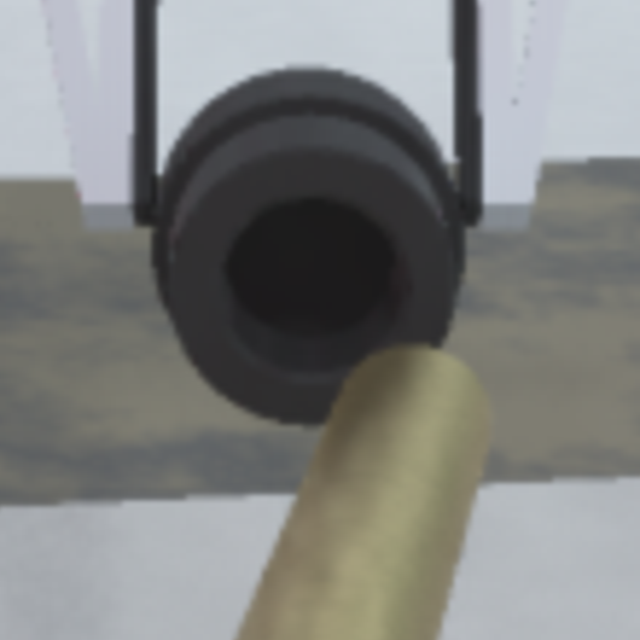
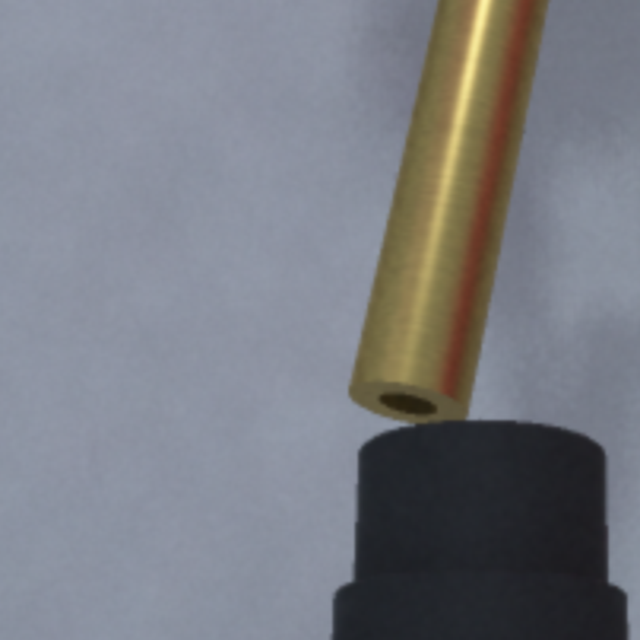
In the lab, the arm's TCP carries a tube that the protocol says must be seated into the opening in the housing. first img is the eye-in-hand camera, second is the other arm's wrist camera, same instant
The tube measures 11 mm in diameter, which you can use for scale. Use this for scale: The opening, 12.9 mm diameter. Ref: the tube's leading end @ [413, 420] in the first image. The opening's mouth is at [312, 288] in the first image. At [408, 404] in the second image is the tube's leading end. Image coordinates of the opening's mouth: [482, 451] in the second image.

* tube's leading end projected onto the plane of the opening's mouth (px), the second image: [406, 474]
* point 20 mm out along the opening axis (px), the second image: [485, 228]
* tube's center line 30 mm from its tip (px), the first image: [355, 589]
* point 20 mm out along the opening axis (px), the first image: [318, 366]

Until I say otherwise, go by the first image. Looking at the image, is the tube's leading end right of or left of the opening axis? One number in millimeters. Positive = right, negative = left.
+5.7

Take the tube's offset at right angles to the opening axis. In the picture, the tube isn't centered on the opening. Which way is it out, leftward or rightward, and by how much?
Rightward, 5.7 mm

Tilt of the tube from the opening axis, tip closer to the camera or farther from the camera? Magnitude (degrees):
closer, 1.4°

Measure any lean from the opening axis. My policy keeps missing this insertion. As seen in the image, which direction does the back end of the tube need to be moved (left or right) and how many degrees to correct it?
Right, 10.0 degrees

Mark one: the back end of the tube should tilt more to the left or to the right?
right
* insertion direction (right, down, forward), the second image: [0.00, 0.93, -0.37]

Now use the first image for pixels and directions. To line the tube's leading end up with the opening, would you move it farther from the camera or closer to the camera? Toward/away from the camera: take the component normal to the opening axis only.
closer

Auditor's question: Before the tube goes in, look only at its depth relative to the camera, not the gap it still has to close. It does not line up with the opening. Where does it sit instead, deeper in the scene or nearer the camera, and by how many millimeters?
Deeper in the scene, 8.7 mm
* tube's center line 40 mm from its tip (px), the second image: [488, 26]
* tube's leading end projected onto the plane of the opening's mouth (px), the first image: [408, 394]
